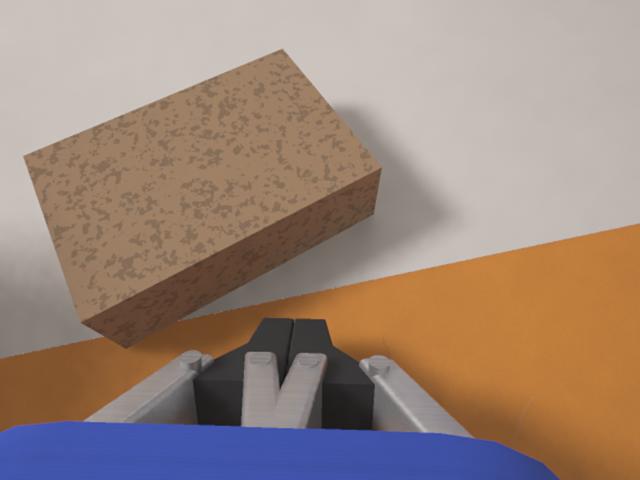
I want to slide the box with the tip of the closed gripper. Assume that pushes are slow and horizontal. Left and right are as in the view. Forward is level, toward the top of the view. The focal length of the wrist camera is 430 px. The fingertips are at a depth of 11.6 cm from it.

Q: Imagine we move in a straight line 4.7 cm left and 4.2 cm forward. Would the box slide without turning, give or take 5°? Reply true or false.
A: false

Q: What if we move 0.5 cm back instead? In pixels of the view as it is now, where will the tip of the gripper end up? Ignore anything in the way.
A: [294, 364]

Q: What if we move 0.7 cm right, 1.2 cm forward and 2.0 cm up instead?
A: [320, 276]

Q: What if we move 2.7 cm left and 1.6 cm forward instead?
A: [201, 290]

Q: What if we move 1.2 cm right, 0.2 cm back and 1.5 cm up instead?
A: [339, 340]
